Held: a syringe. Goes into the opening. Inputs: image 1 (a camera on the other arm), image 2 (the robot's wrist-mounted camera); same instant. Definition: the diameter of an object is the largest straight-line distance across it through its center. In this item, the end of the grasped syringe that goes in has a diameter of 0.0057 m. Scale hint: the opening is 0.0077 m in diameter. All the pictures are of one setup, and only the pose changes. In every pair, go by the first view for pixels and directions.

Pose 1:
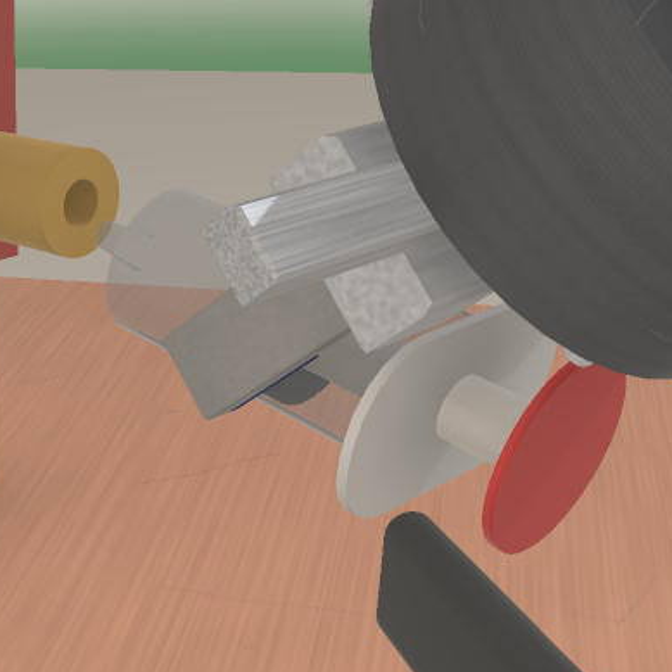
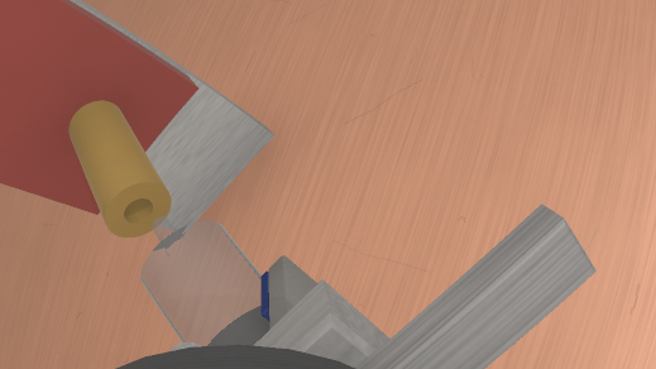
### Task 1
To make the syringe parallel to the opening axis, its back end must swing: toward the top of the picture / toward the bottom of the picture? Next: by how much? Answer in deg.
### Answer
10.1° up
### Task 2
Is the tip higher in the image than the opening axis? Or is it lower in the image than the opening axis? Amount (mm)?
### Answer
3.8 mm lower
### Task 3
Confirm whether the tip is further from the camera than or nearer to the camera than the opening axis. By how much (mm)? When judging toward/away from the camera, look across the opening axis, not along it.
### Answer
2.5 mm further
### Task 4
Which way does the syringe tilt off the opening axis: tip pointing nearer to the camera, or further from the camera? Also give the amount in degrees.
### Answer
3.8° nearer
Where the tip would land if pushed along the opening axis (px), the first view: (85, 229)

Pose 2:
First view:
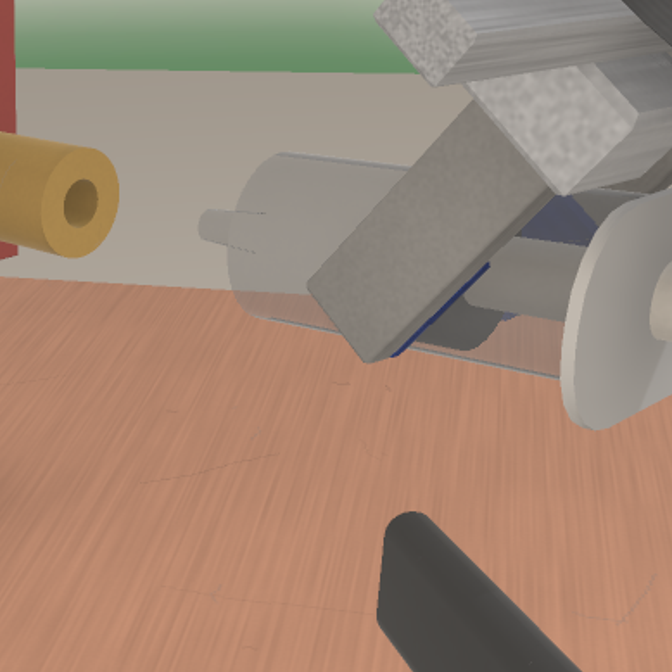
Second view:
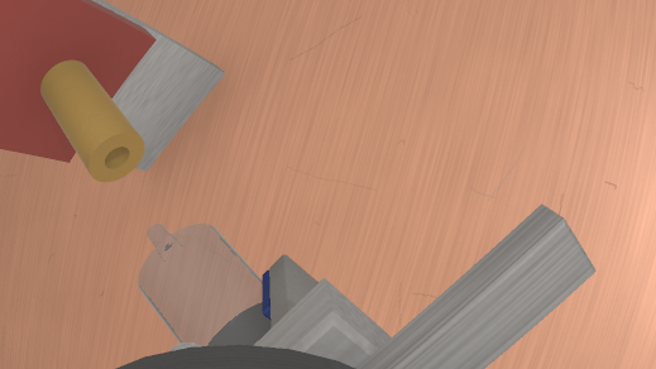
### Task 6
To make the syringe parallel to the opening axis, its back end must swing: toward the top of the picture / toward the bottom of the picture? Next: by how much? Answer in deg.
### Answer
2.3° down
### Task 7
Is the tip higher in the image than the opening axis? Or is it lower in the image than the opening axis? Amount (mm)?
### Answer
0.9 mm higher
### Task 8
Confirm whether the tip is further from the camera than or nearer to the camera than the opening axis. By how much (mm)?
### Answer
2.8 mm nearer
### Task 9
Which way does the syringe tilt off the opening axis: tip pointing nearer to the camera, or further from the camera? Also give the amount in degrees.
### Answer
3.4° nearer
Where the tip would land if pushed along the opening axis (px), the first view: (70, 195)

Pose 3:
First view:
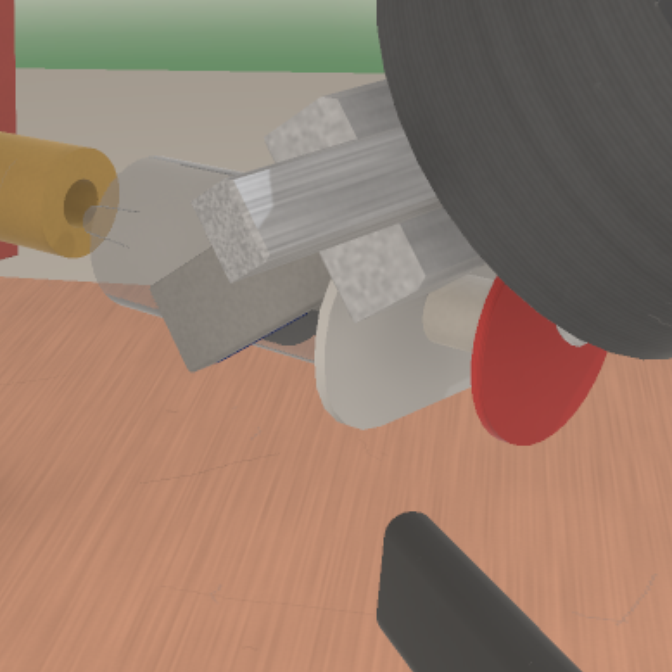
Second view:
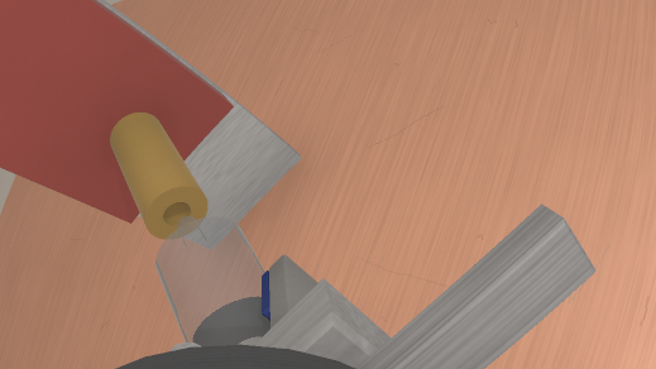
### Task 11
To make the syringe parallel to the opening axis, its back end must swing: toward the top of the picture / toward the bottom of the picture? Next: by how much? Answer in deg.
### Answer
0.8° up
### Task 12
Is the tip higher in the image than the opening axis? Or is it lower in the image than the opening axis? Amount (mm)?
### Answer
2.0 mm lower
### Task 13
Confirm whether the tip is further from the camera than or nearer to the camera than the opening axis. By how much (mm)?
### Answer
0.8 mm further
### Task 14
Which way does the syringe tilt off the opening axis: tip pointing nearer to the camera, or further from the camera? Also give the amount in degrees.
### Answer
2.7° further
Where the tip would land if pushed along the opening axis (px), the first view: (81, 216)

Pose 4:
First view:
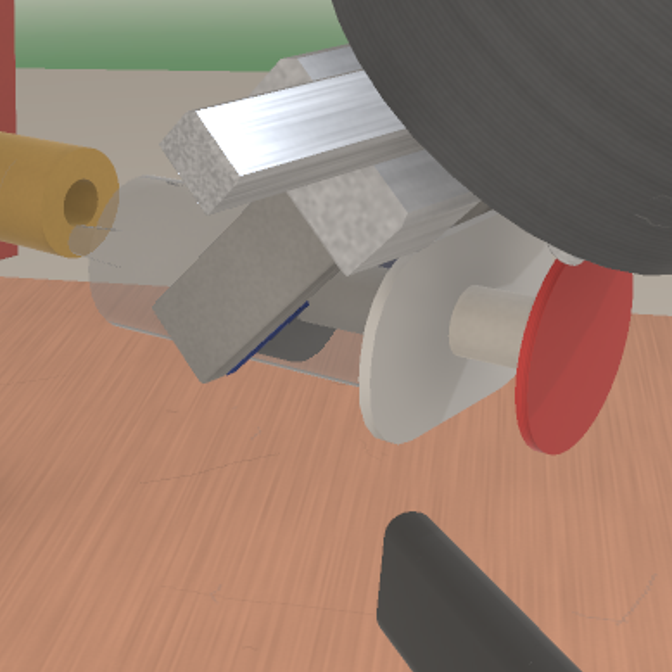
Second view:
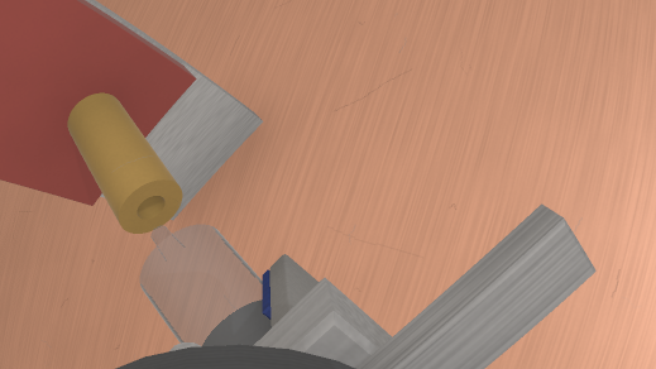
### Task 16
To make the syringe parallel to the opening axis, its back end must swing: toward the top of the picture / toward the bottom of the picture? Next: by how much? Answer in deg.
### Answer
1.4° down
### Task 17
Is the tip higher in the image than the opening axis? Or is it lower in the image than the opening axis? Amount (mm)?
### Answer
5.6 mm lower
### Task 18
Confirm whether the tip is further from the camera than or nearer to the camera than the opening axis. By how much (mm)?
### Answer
2.5 mm nearer
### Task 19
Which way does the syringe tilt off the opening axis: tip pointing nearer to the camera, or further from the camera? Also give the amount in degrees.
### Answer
4.3° nearer
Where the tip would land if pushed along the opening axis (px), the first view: (62, 235)

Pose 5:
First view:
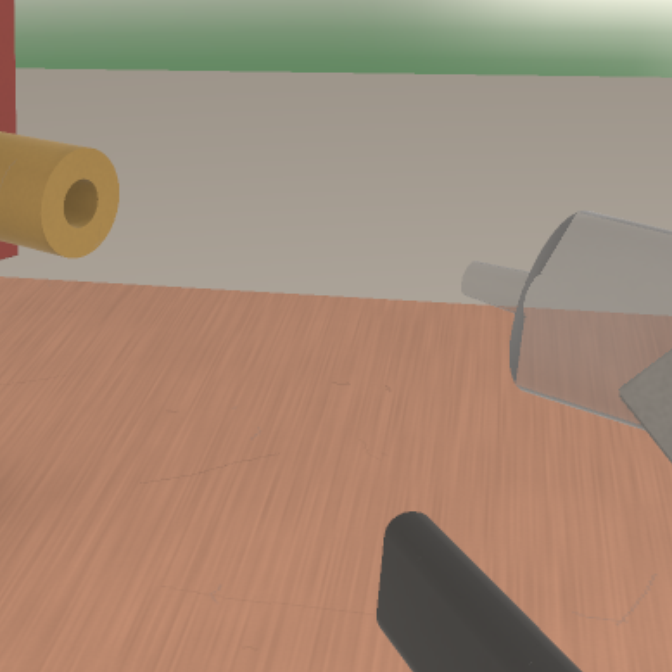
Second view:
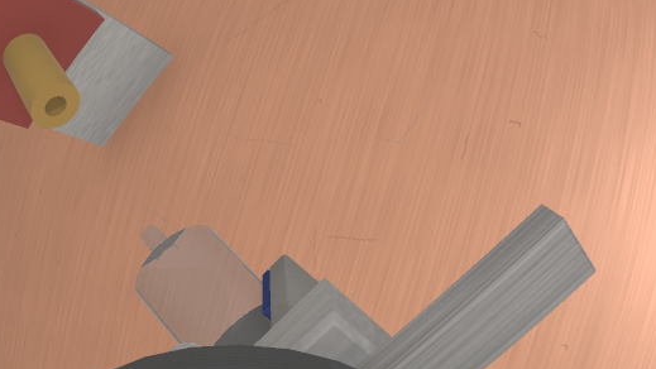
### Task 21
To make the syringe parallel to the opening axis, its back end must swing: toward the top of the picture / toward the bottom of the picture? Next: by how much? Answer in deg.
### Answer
3.4° up
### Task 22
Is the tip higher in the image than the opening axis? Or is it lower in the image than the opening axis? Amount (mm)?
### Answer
1.3 mm higher
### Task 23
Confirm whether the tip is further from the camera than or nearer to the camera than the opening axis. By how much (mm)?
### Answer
2.9 mm further
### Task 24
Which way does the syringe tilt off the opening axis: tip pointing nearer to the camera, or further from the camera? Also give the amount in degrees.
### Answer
5.2° nearer
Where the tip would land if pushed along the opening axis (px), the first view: (95, 198)
